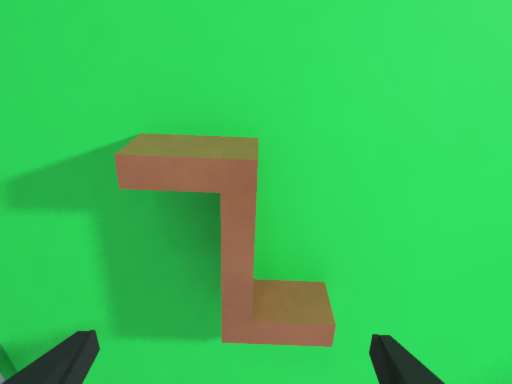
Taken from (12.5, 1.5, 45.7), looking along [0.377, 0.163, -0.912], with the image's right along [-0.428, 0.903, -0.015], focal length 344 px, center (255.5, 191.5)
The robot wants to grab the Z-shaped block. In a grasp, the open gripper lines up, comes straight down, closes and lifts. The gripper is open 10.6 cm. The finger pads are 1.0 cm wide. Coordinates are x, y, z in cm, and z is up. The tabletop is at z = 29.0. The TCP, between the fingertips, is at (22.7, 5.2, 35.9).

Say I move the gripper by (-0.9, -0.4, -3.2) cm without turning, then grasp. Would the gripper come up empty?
Yes

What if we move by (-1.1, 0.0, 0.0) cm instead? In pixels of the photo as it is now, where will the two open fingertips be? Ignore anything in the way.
(105, 320) and (386, 324)

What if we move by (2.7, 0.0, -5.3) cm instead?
(127, 294) and (316, 297)

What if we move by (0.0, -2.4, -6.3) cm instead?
(104, 232) and (299, 234)

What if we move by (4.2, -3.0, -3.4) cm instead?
(48, 321) and (255, 324)
